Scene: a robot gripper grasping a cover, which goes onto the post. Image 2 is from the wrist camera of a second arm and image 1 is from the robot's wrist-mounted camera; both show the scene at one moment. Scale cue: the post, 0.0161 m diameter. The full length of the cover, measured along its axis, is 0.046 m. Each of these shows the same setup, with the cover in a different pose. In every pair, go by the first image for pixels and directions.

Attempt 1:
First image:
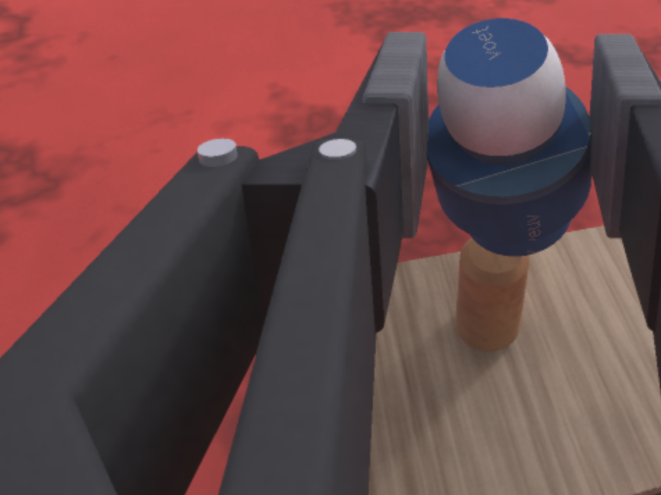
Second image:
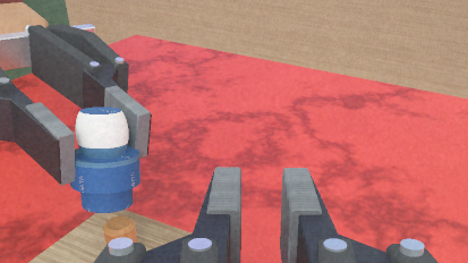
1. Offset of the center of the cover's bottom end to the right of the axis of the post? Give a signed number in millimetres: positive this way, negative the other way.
+4

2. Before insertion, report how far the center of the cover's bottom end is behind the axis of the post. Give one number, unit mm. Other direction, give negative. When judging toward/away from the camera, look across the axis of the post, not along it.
0

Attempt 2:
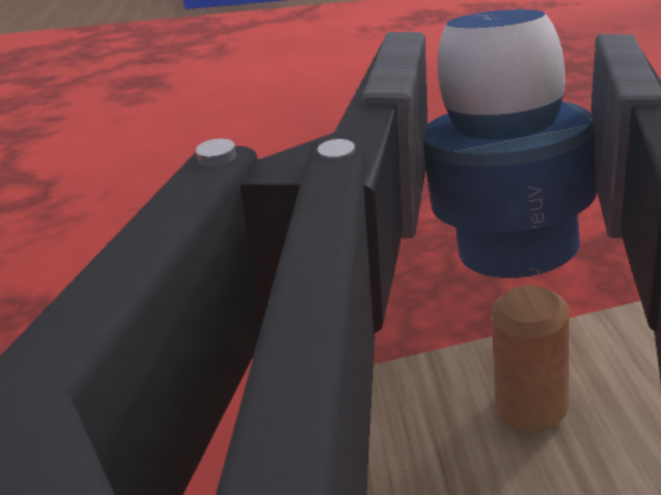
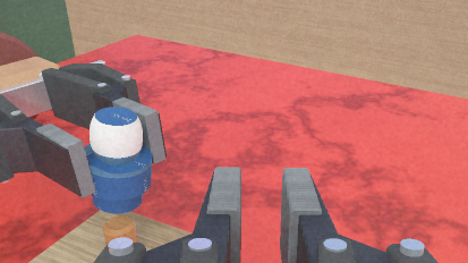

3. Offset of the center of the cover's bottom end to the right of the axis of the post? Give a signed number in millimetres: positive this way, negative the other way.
-2

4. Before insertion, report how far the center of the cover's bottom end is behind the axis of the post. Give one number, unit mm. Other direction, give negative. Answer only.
0
